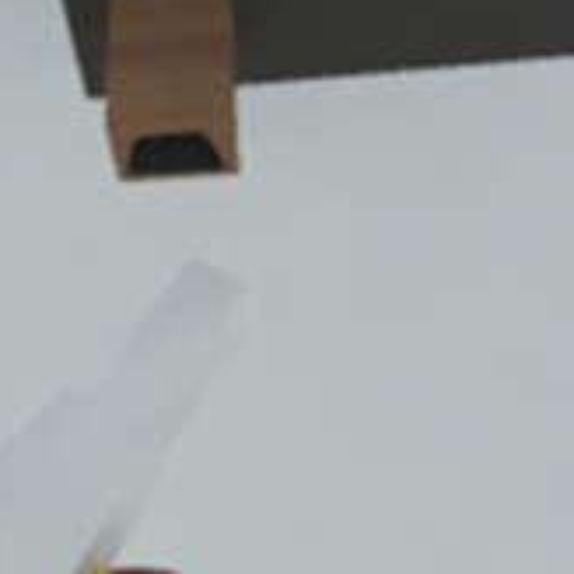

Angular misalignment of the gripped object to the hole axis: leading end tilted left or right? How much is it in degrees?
Right, 32.9°
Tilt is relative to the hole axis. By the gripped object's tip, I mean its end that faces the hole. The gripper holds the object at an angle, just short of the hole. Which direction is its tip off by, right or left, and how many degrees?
Right, 32.9 degrees
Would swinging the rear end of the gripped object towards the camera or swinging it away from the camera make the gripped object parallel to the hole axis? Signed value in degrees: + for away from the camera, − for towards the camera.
-3.9
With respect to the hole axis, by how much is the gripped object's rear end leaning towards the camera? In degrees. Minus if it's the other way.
-3.9
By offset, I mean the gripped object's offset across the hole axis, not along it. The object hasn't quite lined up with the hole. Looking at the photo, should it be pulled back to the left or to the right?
It should be pulled back to the left.
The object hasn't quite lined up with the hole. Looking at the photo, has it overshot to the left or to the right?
It has overshot to the right.
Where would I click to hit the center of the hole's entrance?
x=172, y=153
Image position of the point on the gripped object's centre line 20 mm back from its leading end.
x=102, y=443
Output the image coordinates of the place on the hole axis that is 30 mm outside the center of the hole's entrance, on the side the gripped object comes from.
x=174, y=408
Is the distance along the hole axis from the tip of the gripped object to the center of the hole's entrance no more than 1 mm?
No
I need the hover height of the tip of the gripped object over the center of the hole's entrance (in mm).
16 mm
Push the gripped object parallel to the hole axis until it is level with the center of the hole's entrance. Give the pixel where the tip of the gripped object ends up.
x=217, y=156
